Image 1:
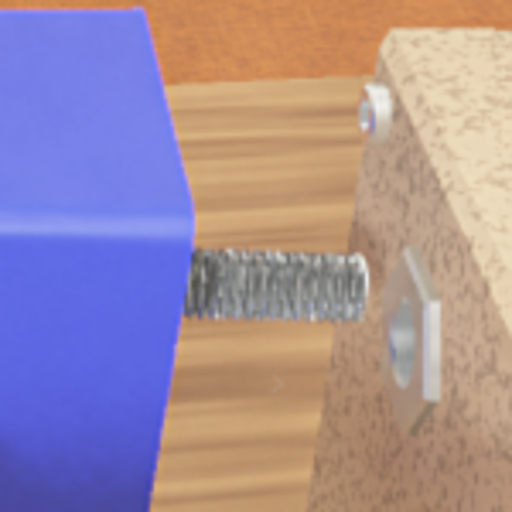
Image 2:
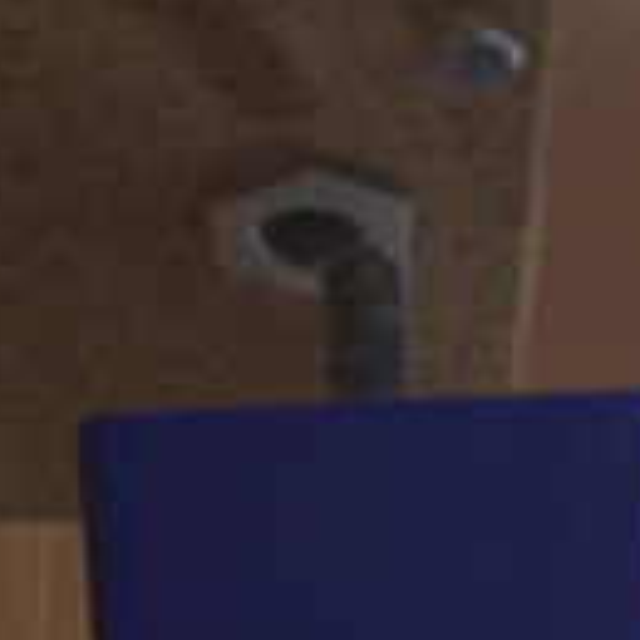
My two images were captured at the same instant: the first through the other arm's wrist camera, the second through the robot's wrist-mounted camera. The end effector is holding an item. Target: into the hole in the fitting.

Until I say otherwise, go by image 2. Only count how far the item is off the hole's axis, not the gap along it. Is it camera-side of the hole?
Yes.

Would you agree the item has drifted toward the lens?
Yes

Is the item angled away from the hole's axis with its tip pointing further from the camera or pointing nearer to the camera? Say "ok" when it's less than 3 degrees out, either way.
ok

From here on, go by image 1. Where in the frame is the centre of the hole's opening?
(401, 341)

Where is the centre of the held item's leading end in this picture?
(359, 289)

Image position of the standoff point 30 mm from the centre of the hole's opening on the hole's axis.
(29, 344)

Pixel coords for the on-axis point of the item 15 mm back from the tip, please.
(175, 282)

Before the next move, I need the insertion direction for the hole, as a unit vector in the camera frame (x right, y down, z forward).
[0.99, 0.00, 0.14]

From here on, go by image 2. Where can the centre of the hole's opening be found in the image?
(309, 239)

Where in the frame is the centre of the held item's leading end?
(362, 268)

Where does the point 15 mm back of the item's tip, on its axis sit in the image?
(372, 482)

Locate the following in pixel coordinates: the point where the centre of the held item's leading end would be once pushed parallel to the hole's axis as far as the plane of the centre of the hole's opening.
(362, 220)

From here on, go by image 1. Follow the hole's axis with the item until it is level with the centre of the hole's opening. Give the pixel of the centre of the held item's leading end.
(401, 288)
